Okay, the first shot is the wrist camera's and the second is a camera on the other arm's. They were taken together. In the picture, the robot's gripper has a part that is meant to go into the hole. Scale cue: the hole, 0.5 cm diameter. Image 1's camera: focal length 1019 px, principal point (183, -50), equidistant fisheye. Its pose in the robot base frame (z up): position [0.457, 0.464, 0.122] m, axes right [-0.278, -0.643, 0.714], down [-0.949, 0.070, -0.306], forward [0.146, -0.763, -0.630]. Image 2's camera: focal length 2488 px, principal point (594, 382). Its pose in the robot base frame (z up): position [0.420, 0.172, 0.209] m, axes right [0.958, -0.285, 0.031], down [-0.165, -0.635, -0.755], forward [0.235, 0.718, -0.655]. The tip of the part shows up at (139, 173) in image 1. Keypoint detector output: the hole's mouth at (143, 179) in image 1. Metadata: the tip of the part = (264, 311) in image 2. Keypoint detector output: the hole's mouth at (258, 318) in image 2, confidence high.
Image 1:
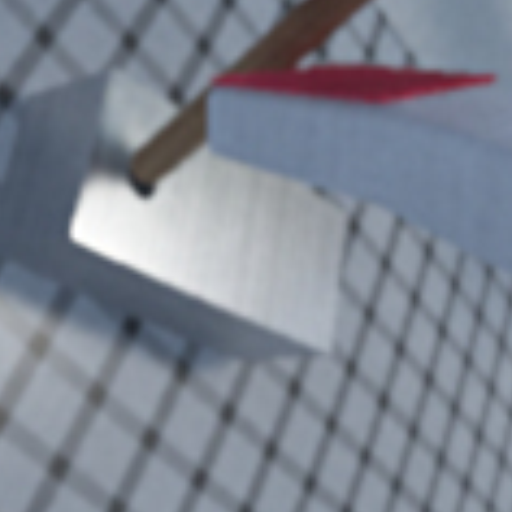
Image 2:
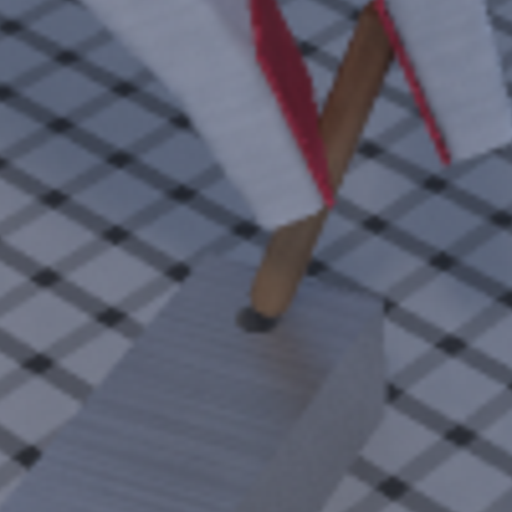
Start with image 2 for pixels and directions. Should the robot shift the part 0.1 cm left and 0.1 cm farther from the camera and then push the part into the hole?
No. That move goes the wrong way. Tilt the part's tail end 21° left, pivoting on its tip. Move the part 0.1 cm left and 0.1 cm closer to the camera. Then slide it straight in.
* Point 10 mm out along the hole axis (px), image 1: (205, 165)
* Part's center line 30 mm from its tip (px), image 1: (312, 22)
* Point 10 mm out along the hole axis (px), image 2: (252, 245)
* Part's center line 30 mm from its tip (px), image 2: (355, 89)
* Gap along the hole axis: 0.0 cm
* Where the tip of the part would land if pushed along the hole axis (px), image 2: (265, 313)
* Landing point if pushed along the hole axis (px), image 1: (137, 174)
